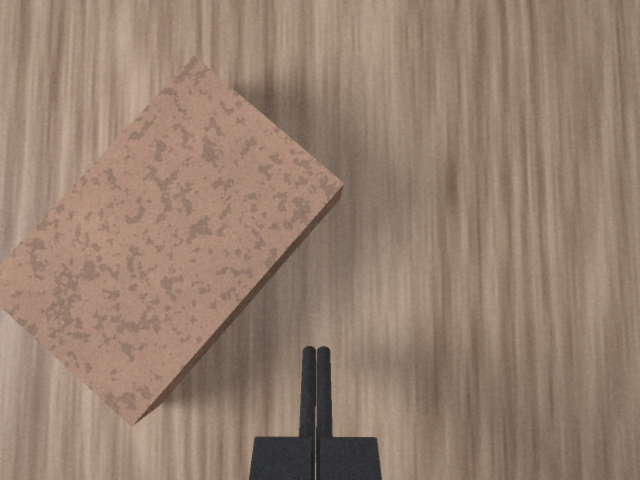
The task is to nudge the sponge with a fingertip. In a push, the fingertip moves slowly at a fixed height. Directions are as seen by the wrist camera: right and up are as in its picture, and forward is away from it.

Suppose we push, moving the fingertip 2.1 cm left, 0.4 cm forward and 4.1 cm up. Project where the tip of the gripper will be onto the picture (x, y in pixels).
(253, 234)

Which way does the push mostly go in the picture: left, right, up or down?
up

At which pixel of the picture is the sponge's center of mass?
(176, 238)

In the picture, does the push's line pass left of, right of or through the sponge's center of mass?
Right of it

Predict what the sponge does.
It slides, and turns counterclockwise by about 15° (seen from above).

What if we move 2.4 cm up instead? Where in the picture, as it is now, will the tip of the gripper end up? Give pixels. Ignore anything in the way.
(316, 285)

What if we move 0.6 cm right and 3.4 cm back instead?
(339, 388)

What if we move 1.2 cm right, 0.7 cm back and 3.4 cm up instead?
(354, 255)

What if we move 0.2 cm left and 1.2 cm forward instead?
(311, 350)

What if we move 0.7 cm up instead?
(316, 336)
